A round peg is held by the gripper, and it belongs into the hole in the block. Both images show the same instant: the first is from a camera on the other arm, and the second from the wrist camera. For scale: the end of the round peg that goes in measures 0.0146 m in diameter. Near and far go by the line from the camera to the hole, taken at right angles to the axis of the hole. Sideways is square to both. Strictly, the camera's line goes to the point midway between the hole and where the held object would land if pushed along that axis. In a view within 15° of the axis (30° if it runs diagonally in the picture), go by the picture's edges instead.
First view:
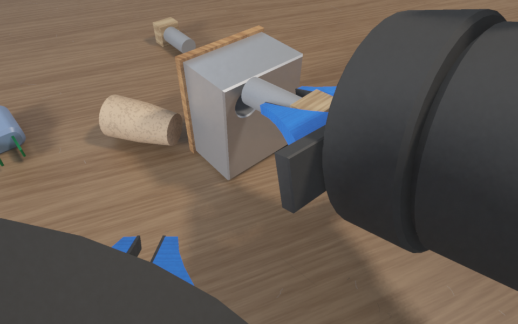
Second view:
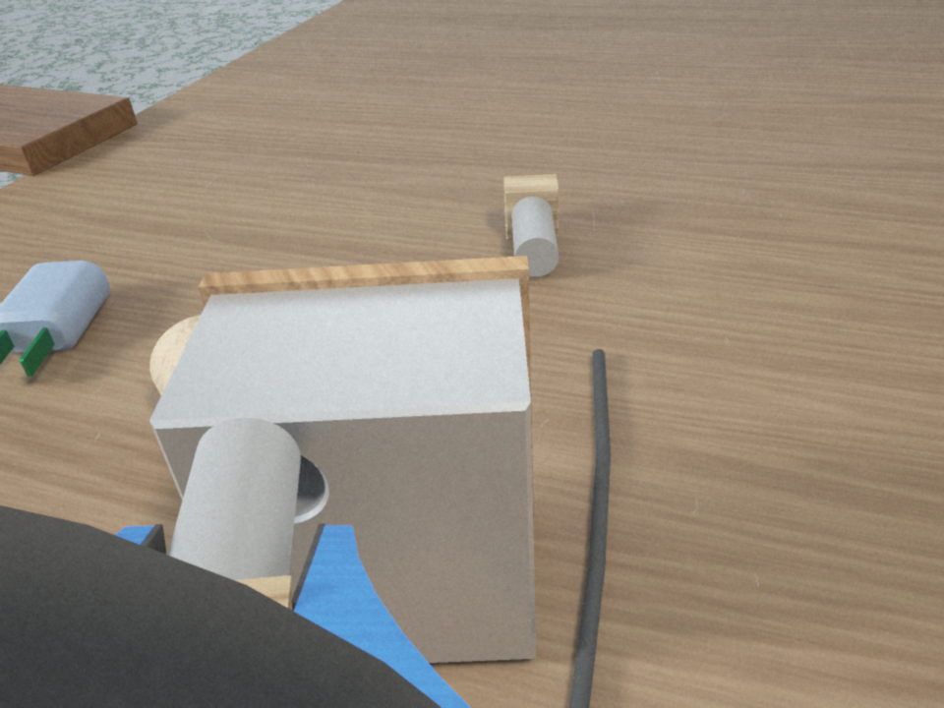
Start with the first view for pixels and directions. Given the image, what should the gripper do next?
Tilt the round peg's back end 7° toward the bottom of the picture and 2° to the near side, pivoting on its tip. Shift the round peg 6.3 mm toward the bottom of the picture and 7.7 mm to the far side. Then slide it straight in.
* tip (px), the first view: [251, 90]
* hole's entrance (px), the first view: [247, 103]
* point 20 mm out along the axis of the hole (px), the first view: [273, 121]
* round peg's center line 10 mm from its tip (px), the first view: [266, 98]
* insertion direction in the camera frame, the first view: [-0.66, -0.54, 0.52]
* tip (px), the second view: [249, 457]
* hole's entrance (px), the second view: [272, 487]
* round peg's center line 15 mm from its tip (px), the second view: [234, 533]
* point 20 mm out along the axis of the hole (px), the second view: [243, 594]
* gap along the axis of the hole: 3.6 mm
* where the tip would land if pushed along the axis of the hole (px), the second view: [254, 440]
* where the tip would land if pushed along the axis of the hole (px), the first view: [246, 87]
